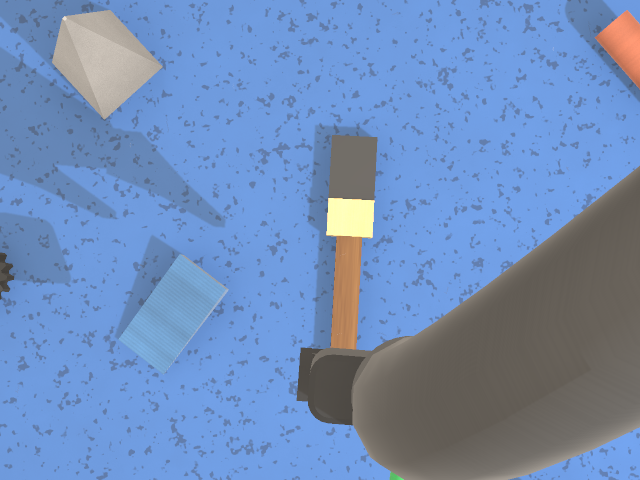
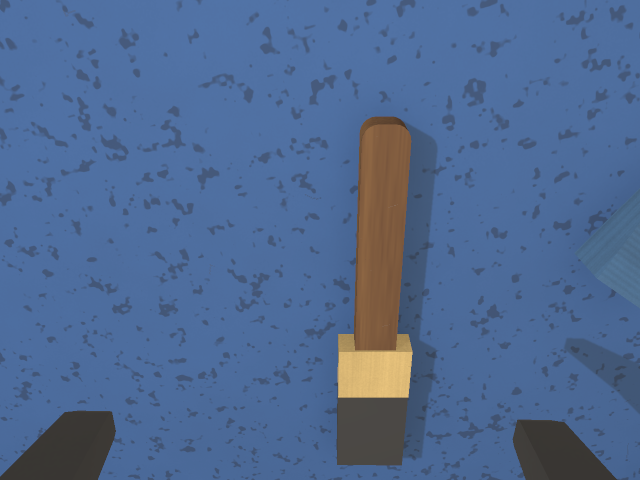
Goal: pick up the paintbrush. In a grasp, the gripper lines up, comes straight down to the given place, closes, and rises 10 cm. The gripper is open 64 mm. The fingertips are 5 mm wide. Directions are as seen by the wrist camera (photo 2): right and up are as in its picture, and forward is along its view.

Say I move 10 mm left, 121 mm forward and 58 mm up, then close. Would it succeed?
No.

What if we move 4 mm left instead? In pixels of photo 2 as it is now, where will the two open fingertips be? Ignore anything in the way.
[90, 421] and [491, 429]
